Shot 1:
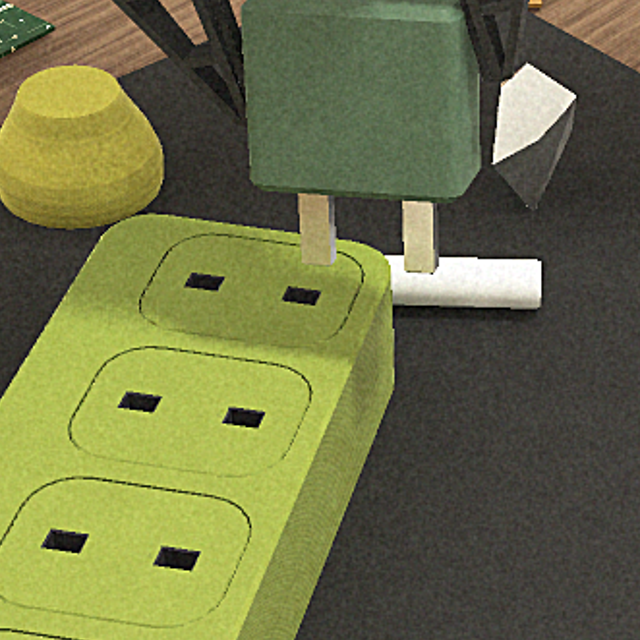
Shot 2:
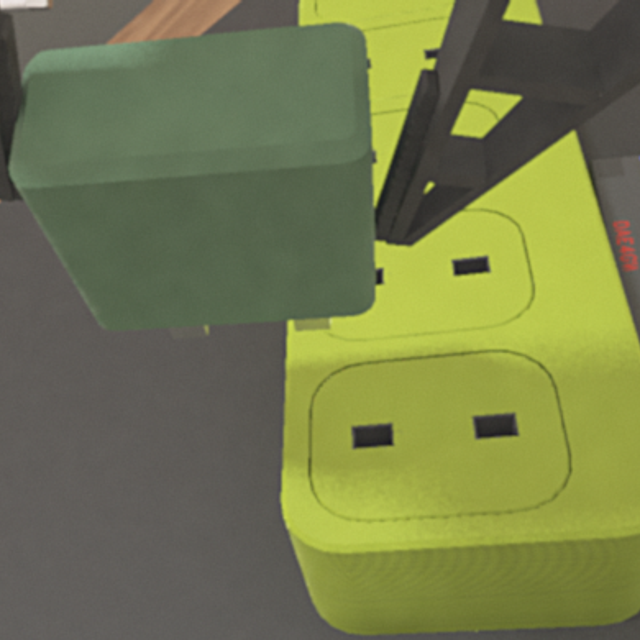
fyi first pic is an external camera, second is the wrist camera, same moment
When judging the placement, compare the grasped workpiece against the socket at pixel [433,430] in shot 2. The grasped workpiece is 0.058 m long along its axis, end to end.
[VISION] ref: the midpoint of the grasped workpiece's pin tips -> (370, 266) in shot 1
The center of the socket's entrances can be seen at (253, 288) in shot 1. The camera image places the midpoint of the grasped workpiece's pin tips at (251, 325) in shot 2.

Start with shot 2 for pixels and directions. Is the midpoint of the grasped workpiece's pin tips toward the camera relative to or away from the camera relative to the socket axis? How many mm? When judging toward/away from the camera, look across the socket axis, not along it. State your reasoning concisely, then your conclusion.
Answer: Shot 2: lower end at (251, 325), socket at (433, 430)
Shot 1: lower end at (370, 266), socket at (253, 288)
Let g be the gap along the axis, d the offset away from shot 2's camera, and s the offset to the right in shot 2
s ≈ -28.3 mm
In shot 2 it looks 21.3 mm out along the axis: 0.6 g + 0.79 d + 0.12 s = 21.3
In shot 1 it looks 3.0 mm out along the axis: 0.8 g - 0.59 d + 0.12 s = 3.0
Solving: g = 19.9 mm, d = 16.1 mm
So: away, 16.1 mm
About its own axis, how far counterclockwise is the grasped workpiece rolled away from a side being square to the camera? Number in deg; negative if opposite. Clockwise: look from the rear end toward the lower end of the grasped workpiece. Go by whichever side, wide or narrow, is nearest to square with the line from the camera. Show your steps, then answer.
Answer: Across its lower end, its midline runs from (174, 330) to (330, 320)
Square to the camera, that would run from (176, 347) to (327, 304)
So it's rolled about 14° clockwise
So: -14
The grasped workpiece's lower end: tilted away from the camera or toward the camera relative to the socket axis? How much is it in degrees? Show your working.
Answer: If it were straight, the grasped workpiece would be seen about 46° from end-on
It's seen about 30° from end-on
Its rear end leans 46 - 30 = 16° toward the camera, so its lower end points away from the camera
So: away, 16°
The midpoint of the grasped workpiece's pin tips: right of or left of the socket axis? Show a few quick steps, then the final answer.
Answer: Lower end at (251, 325), socket at (433, 430)
Gap along the axis ≈ 19.9 mm
Pushed straight in, it lands at (272, 395)
Its miss has a component of 150.1 px left
Scale that way ≈ 5.31 px/mm
Offset = 150.1 / 5.31 = 28.3 mm
So: left
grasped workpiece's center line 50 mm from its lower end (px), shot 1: (361, 32)
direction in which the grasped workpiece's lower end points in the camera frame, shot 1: [-0.02, 0.91, 0.42]
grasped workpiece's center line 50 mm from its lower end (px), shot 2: (198, 137)
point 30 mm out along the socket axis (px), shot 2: (423, 316)
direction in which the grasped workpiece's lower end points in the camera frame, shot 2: [0.13, 0.42, 0.90]
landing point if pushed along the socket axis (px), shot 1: (372, 341)
